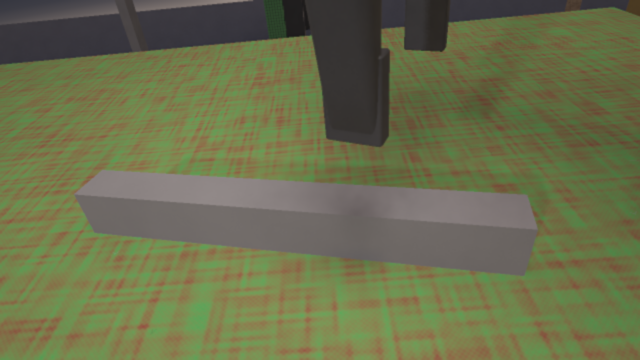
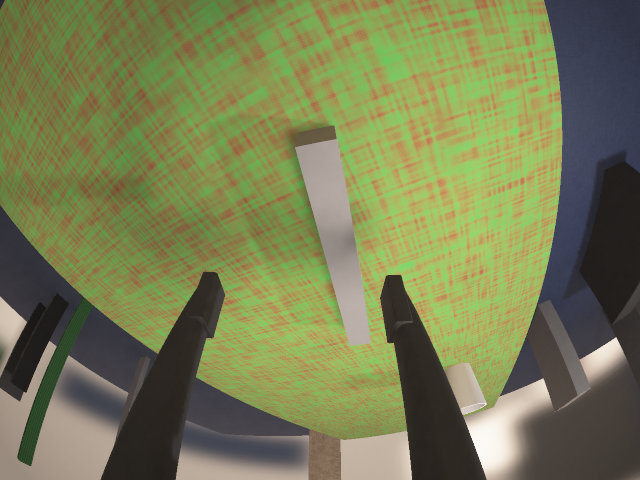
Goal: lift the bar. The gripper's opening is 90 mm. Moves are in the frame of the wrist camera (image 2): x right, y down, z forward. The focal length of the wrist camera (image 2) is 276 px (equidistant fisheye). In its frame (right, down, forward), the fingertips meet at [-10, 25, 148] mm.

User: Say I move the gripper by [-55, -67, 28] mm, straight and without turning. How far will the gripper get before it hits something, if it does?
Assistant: About 70 mm
